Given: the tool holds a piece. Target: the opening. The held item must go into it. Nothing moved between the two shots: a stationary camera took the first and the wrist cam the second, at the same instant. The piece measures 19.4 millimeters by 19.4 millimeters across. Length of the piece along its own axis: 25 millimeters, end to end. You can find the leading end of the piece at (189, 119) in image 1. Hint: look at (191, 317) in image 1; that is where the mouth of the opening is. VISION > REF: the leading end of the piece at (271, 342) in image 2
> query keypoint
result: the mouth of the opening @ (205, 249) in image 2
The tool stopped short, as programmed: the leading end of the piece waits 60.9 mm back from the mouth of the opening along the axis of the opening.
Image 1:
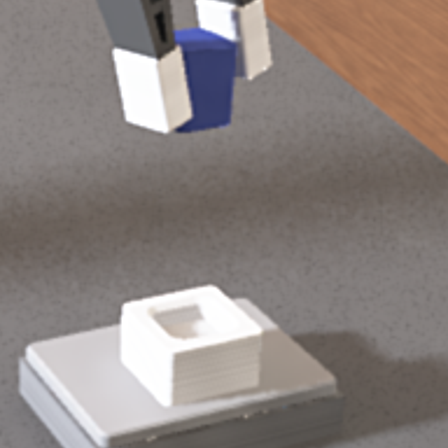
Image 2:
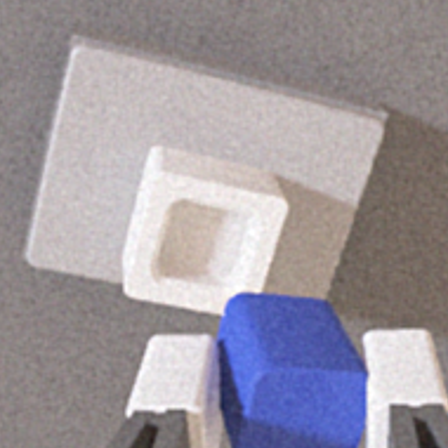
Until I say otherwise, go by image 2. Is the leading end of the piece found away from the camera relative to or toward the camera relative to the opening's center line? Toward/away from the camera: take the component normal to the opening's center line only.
toward

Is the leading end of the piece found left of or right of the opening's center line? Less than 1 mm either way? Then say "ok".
right

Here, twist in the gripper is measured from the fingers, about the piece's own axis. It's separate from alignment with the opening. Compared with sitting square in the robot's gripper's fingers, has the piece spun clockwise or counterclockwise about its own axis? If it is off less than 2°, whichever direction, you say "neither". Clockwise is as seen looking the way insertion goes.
clockwise

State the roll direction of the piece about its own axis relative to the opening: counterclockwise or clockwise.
counterclockwise
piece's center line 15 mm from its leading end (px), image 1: (192, 71)
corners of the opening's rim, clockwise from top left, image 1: (147, 309), (205, 296), (237, 326), (177, 339)
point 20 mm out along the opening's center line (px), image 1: (194, 259)
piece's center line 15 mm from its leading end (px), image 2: (290, 389)
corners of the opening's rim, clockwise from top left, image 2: (174, 201), (258, 219), (235, 294), (153, 278)
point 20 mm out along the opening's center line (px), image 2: (214, 288)
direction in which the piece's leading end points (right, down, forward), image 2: [-0.27, -0.40, 0.88]
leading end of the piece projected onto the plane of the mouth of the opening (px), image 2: (229, 207)
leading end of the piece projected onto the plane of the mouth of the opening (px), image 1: (182, 299)
